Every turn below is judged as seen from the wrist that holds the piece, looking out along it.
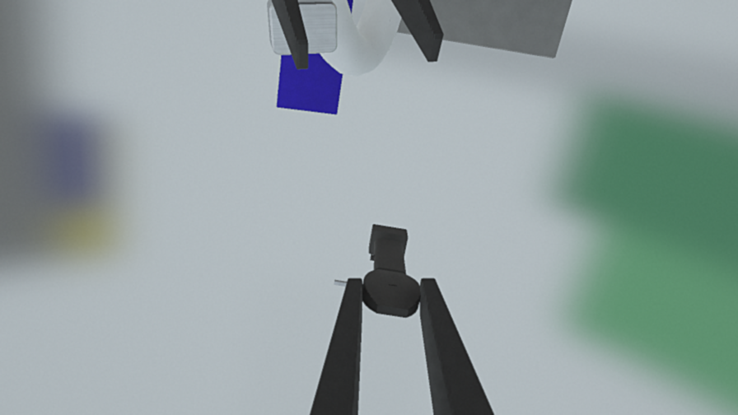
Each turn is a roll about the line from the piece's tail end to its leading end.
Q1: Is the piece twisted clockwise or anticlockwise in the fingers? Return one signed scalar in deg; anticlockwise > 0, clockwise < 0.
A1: -10

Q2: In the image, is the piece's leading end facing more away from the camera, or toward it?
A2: Away
